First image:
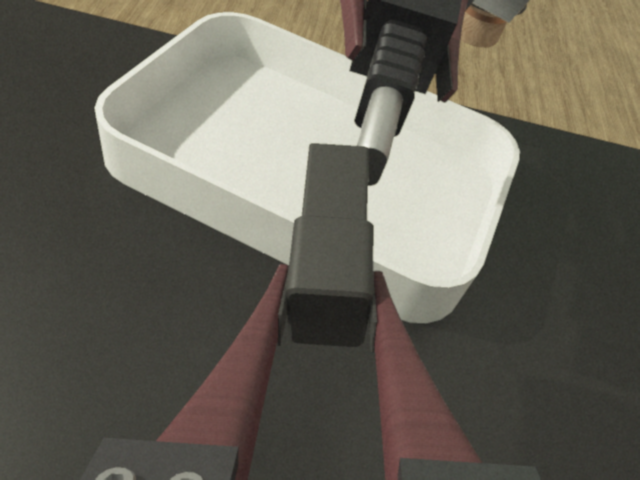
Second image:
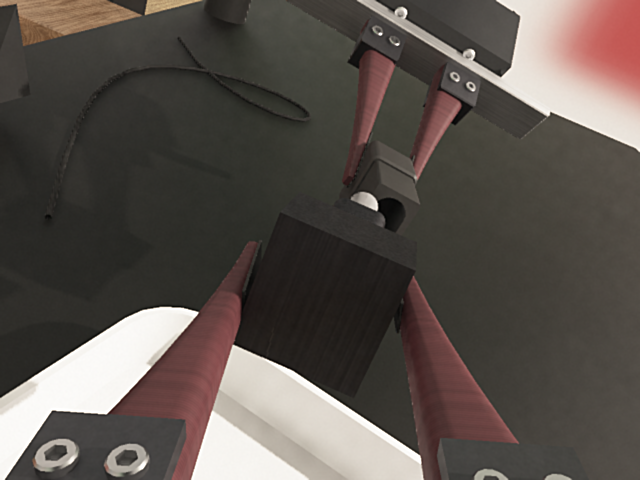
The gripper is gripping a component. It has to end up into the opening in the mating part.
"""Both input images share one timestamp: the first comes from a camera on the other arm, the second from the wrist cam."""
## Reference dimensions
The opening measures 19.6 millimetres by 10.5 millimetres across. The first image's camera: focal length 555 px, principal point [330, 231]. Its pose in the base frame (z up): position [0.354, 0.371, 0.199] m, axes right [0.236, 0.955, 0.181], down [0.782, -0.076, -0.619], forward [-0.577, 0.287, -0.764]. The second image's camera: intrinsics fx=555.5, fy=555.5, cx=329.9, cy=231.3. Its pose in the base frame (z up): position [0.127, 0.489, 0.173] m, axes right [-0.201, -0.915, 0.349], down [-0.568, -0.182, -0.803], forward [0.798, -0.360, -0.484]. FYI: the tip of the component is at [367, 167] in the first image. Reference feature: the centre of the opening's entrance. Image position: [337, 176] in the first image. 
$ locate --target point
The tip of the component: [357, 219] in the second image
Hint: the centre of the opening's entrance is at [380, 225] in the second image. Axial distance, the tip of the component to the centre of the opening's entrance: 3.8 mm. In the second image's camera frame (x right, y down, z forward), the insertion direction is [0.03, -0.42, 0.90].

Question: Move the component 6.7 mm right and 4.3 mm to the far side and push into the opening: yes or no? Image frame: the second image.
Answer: No. Swing the component's tail end 6 degrees right and 9 degrees to the far side, pivoting on its leading end. Twist it 8 degrees clockwise, as seen from its tail end. Then make that move, and guide it straight in.

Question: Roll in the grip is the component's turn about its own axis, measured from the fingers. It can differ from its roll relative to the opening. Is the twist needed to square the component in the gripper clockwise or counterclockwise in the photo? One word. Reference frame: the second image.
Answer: counterclockwise

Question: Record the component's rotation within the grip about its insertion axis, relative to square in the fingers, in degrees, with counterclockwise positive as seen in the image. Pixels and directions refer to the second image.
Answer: -18°
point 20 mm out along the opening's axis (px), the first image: [340, 121]
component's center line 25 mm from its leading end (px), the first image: [385, 100]
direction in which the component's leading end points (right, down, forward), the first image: [-0.24, 0.83, -0.50]
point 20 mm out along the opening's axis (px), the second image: [383, 256]
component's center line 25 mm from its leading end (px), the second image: [346, 245]
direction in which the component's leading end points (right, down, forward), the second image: [0.16, -0.28, 0.95]
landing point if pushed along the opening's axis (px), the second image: [357, 214]
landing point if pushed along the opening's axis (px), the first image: [367, 178]

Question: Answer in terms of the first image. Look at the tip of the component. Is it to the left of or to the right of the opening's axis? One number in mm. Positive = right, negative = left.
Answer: 8.0

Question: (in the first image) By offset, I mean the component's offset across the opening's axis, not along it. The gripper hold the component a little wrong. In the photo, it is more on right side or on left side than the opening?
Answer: Right side
